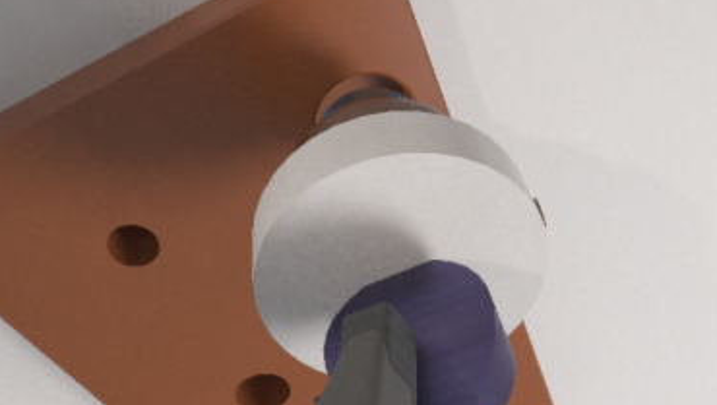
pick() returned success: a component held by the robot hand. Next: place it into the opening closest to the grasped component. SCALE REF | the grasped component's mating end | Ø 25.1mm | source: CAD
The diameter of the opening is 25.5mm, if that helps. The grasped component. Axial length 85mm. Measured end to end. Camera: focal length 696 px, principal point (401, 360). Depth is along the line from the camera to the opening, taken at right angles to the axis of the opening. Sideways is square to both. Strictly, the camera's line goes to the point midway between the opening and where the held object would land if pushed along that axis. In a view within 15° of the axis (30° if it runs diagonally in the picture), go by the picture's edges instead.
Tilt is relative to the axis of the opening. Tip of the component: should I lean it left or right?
Left.
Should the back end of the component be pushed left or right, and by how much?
Right, 6.7°
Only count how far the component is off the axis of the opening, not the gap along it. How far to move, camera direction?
5.0 mm away from the camera.
